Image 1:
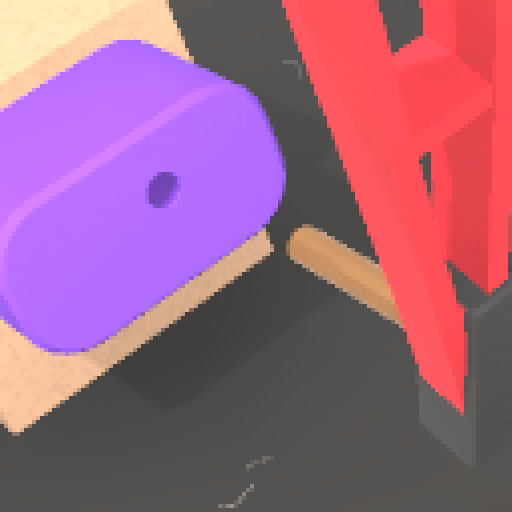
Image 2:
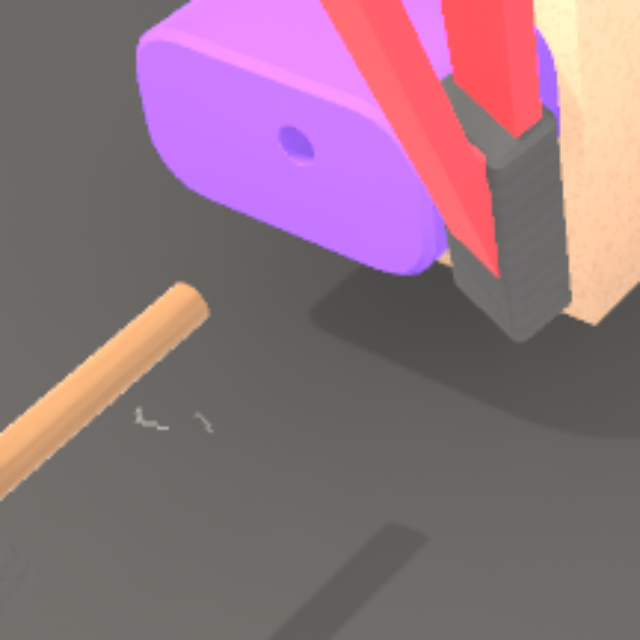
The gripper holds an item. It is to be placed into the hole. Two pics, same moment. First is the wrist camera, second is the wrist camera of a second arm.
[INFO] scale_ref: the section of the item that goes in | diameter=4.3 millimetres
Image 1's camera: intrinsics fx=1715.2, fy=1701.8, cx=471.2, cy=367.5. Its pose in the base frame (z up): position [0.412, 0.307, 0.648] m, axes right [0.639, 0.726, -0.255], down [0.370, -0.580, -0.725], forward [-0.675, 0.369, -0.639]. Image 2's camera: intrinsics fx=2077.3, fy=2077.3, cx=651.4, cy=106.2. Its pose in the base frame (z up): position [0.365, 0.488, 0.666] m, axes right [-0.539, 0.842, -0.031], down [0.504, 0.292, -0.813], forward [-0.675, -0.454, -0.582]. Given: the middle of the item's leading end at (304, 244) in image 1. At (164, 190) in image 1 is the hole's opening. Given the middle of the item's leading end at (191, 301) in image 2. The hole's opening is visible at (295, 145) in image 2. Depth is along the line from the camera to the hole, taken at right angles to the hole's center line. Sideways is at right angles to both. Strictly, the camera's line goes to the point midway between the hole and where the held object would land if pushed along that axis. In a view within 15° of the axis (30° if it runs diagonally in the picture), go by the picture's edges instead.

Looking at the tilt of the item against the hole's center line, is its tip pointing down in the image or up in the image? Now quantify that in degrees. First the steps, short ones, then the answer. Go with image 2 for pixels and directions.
Tip at (191, 301)
20 mm back along its center line: (30, 440)
If it were straight, that would be at (29, 434)
The difference has a component of 5.3 px down in the image
At about 11.74 px/mm, that's 5.3 / 11.74 = 0.5 mm
Its rear end leans asin(0.5 / 20) = 1° that way, so its tip points up in the image
Final answer: up, 1°
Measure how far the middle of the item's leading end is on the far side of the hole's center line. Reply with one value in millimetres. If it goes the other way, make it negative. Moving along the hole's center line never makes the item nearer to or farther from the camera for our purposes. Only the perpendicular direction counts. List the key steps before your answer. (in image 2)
Image 2: tip at (191, 301), hole at (295, 145)
Image 1: tip at (304, 244), hole at (164, 190)
Let g be the gap along the axis, d the offset away from image 2's camera, and s the offset downward in image 2
s ≈ 5.2 mm
In image 2 it looks 16.3 mm out along the axis: 0.83 g + 0.56 d - 0.01 s = 16.3
In image 1 it looks -2.6 mm across the axis (down is positive): 0.96 d - 0.27 s = -2.6
Solving: g = 20.5 mm, d = -1.2 mm
Final answer: -1.2
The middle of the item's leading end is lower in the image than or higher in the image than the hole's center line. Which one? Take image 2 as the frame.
lower
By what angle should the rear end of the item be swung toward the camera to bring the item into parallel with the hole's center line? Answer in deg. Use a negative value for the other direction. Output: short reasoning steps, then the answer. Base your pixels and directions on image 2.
Tip at (191, 301)
20 mm back along its center line: (30, 440)
If it were straight, that would be at (29, 434)
The difference has a component of 3.1 px away from the camera
At about 5.07 px/mm, that's 3.1 / 5.07 = 0.6 mm
Its rear end leans asin(0.6 / 20) = 2° that way, so its tip points toward the camera
Final answer: 2
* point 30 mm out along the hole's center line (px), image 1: (314, 276)
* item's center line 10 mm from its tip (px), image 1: (359, 277)
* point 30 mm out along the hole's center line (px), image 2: (75, 320)
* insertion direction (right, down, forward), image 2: [0.54, -0.50, 0.68]
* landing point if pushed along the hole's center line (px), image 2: (335, 182)
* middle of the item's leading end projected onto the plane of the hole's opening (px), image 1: (204, 188)
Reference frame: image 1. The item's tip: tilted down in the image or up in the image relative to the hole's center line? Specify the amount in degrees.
up, 1°
